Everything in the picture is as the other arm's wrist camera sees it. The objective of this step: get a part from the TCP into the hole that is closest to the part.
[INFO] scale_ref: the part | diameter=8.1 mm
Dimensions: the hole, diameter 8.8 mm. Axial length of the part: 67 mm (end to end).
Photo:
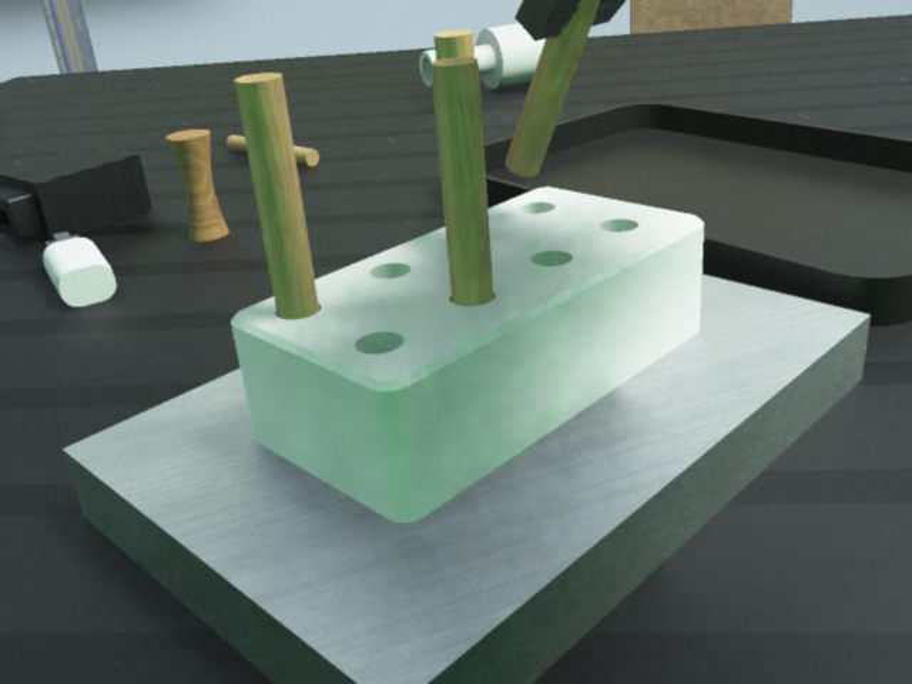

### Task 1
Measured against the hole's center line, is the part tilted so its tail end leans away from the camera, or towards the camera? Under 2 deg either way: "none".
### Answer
towards
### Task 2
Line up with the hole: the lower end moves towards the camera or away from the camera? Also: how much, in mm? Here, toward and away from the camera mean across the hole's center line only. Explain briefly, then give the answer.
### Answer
Lower end at (522, 166), hole at (537, 207)
Gap along the axis ≈ 11.5 mm
Pushed straight in, it lands at (524, 213)
Its miss has a component of 4.6 px towards the camera
Scale that way ≈ 1.33 px/mm
Offset = 4.6 / 1.33 = 3.5 mm
Answer: away, 3.5 mm
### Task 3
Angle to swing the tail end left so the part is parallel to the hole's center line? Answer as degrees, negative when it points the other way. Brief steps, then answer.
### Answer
Lower end at (522, 166)
30 mm back along its center line: (561, 51)
If it were straight, that would be at (515, 31)
The difference has a component of 44.4 px right
At about 4.69 px/mm, that's 44.4 / 4.69 = 9.5 mm
Its tail end leans asin(9.5 / 30) = 18° that way, so its lower end points left
Answer: 18
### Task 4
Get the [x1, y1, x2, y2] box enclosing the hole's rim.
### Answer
[519, 201, 555, 213]
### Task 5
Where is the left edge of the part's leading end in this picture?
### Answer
(505, 162)
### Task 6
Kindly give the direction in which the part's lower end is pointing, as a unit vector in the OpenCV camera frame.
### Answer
[-0.22, 0.67, 0.71]
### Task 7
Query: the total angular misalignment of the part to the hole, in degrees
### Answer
27 deg
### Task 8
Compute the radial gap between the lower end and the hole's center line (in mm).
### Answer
4.7 mm
